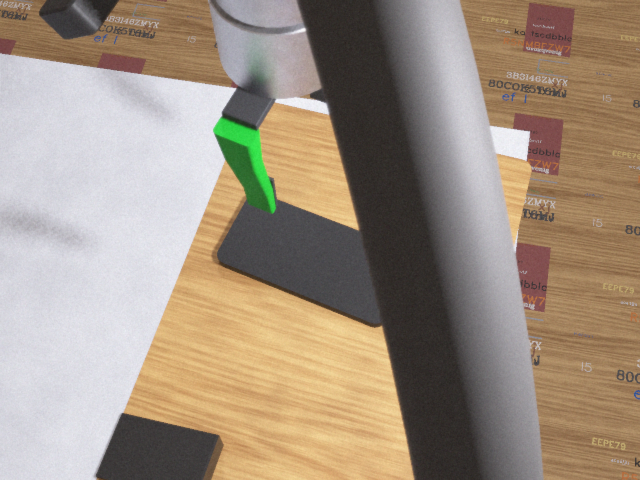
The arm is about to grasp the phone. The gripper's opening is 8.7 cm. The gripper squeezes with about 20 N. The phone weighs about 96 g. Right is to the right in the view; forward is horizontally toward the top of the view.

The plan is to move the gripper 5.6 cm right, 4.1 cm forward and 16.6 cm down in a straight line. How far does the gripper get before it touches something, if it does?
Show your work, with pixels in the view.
Path of the gripper's tip: (294, 149) to (370, 212)
Height above the table: 20.6 cm to 4.0 cm
Nothing is in the way.
Answer: All the way
